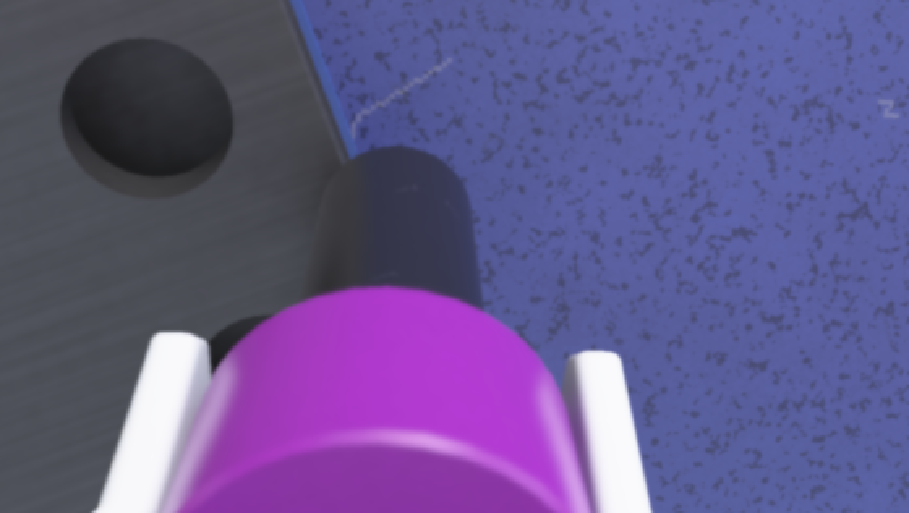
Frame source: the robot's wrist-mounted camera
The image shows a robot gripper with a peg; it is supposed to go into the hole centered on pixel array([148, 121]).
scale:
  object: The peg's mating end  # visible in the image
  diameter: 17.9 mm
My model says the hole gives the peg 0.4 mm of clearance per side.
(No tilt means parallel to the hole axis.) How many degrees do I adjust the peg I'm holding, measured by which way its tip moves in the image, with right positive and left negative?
-8°
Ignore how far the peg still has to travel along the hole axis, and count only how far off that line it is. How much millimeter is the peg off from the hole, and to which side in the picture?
27.2 mm to the right
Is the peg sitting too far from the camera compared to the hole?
Yes
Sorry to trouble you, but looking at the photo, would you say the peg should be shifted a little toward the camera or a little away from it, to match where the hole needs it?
toward
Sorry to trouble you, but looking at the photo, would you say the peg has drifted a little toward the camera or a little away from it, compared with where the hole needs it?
away
